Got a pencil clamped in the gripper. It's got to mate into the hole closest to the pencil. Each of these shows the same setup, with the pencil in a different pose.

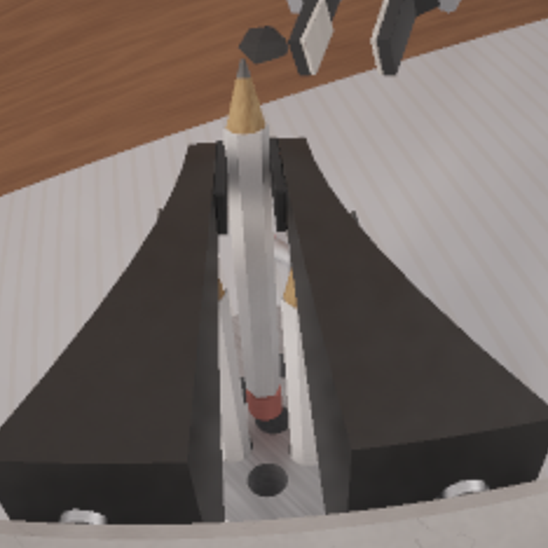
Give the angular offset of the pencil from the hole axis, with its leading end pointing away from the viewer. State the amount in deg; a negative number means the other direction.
-3
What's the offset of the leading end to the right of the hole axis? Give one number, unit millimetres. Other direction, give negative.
-2.4
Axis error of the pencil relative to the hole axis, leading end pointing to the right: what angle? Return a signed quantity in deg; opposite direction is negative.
-1
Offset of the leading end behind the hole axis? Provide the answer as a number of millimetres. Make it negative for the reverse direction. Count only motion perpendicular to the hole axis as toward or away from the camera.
0.4

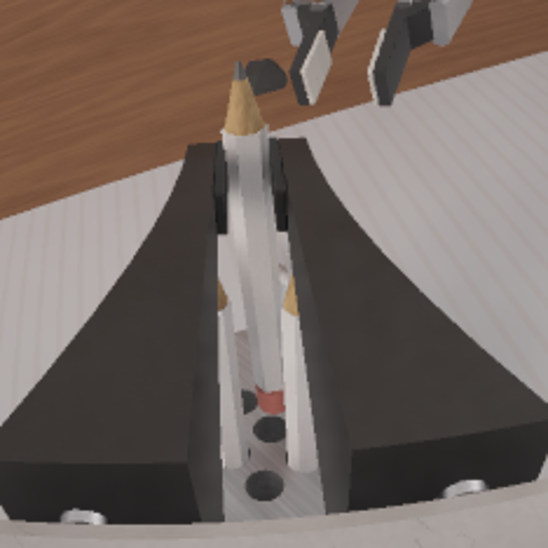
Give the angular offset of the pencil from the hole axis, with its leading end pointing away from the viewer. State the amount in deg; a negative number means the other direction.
1
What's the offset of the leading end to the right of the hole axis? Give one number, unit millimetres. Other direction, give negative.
1.8
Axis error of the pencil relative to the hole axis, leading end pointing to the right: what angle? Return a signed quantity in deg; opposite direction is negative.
2
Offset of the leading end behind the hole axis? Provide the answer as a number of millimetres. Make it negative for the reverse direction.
-0.7

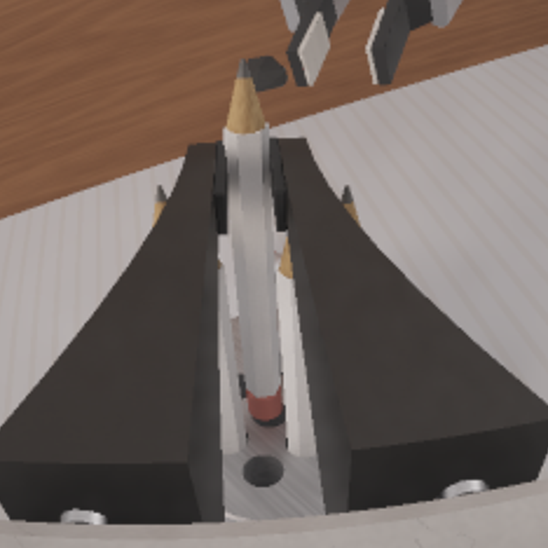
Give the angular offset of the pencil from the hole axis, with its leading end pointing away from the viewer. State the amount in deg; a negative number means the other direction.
1
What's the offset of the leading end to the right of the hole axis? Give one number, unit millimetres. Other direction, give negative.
-1.5
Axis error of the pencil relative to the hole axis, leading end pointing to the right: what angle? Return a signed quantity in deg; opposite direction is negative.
-1
